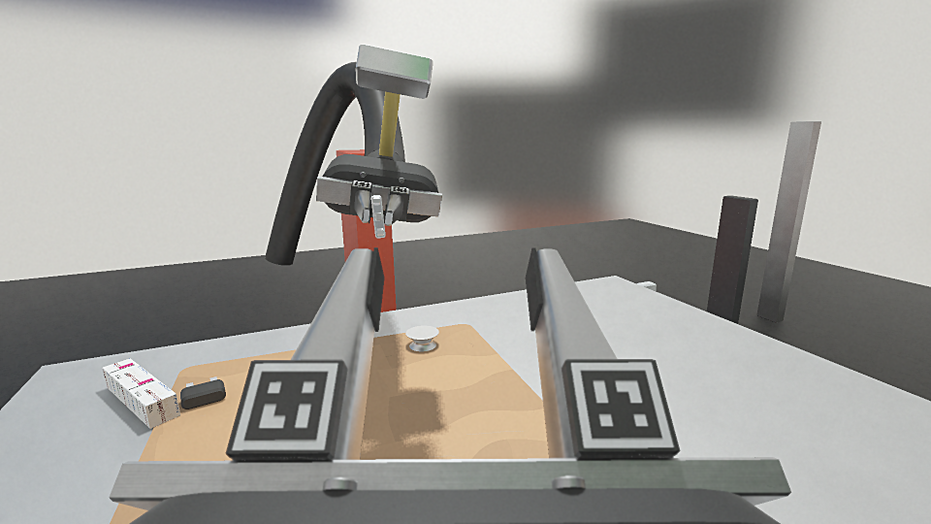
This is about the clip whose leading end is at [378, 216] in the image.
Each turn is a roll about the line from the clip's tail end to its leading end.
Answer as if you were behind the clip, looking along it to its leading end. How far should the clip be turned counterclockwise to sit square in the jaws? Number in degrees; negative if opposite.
13
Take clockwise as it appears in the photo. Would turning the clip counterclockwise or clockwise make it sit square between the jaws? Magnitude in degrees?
clockwise, 13°
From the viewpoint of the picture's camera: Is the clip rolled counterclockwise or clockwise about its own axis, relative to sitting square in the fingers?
counterclockwise
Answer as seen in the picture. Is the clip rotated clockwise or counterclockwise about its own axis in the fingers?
counterclockwise
